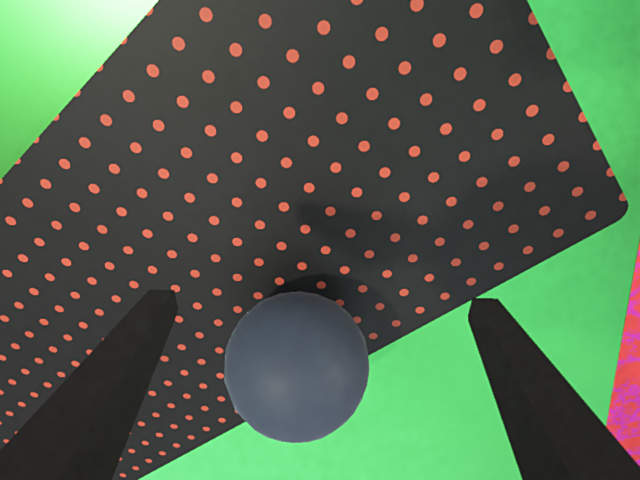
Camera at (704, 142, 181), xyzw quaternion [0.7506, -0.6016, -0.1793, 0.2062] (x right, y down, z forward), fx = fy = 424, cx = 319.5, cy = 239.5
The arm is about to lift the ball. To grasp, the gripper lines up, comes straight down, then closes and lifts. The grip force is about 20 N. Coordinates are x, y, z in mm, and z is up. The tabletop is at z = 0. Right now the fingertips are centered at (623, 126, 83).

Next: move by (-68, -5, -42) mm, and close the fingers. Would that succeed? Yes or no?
Yes

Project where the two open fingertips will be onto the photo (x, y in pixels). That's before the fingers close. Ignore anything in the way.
(209, 353) and (397, 358)

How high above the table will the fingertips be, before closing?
41 mm

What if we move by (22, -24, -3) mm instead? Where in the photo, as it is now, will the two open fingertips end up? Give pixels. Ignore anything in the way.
(265, 247) and (576, 254)

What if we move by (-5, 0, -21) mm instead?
(194, 271) and (447, 277)
